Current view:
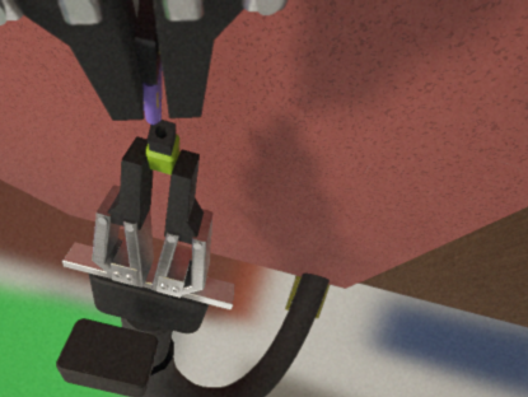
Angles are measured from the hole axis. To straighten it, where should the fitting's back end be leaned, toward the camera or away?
It should be leaned away from the camera.
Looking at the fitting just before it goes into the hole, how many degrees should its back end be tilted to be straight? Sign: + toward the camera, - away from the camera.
-8.8°
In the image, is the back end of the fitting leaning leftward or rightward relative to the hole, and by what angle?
Rightward, 2.3°
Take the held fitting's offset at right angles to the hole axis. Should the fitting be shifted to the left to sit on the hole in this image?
No
